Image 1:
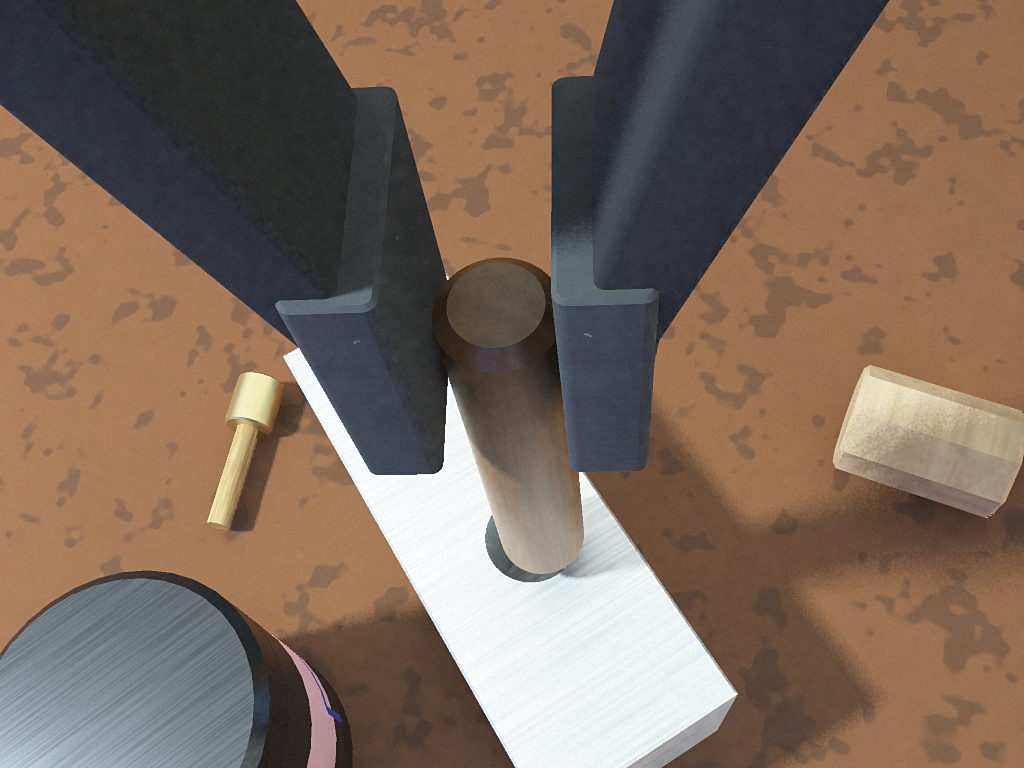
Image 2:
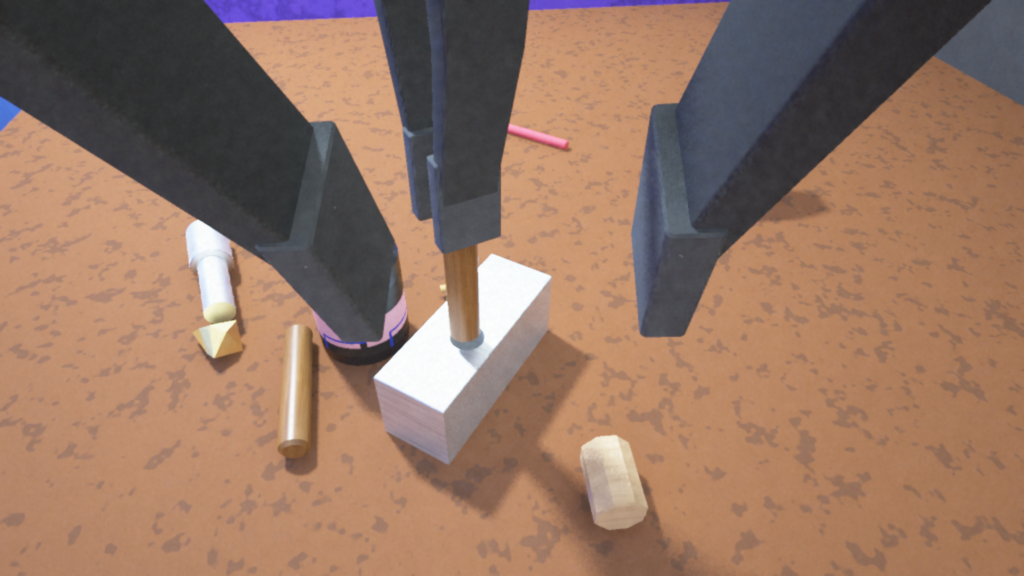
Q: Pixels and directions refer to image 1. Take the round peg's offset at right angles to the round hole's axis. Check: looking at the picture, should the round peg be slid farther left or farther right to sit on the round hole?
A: Farther left

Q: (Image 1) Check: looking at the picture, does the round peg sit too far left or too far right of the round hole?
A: Too far right

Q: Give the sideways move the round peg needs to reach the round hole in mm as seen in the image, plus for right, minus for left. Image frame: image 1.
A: -2.1 mm

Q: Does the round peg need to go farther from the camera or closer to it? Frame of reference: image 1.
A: Farther from the camera, by 2.6 mm.
